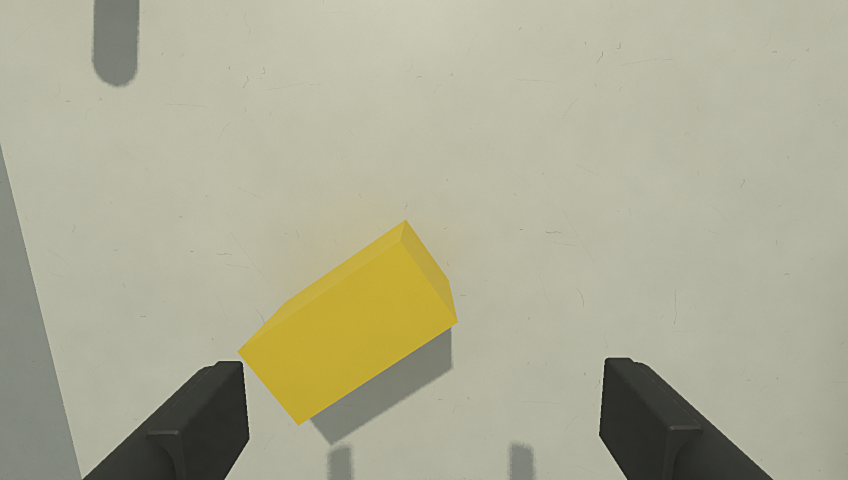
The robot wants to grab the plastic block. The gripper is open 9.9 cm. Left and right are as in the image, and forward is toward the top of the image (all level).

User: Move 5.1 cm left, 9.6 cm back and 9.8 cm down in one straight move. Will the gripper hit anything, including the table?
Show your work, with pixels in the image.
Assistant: Path of the gripper's tip: [424, 399] to [330, 461]
Height above the table: 16.4 cm to 6.6 cm
Nothing is in the way.
Answer: No
